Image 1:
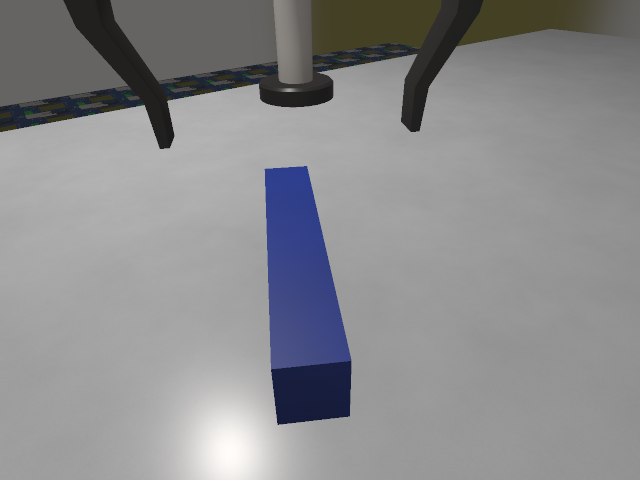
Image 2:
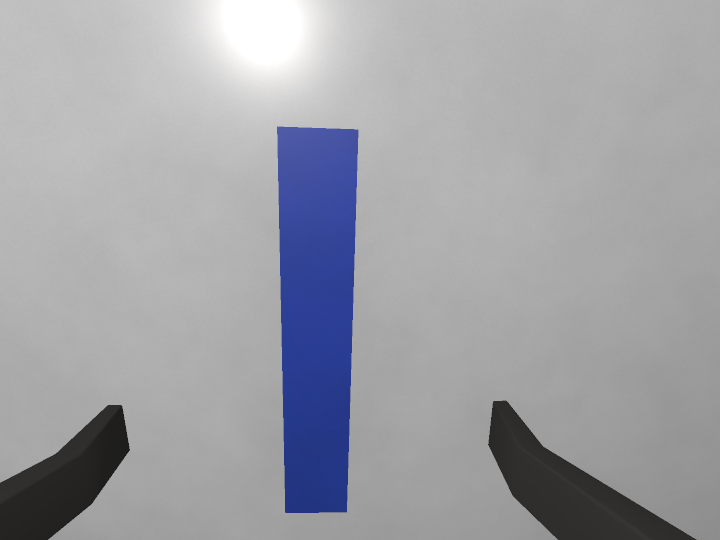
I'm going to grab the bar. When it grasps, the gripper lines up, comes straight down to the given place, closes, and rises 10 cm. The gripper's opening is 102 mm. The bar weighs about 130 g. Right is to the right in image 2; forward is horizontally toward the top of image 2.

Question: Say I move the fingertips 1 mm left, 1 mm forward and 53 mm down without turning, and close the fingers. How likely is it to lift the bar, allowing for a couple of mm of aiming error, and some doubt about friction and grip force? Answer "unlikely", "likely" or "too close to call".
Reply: too close to call

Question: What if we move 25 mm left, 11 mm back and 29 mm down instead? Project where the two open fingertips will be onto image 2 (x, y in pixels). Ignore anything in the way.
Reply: [97, 401] and [390, 398]

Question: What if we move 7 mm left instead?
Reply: [101, 428] and [466, 424]

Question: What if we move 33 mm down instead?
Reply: [172, 367] and [460, 365]

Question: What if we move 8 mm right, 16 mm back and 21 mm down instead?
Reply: [188, 427] and [489, 423]

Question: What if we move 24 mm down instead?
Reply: [162, 381] and [467, 378]

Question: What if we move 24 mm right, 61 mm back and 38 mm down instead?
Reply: [255, 496] and [505, 491]

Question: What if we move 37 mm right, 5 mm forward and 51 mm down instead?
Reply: [284, 330] and [541, 329]

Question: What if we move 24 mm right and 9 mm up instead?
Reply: [201, 449] and [589, 443]
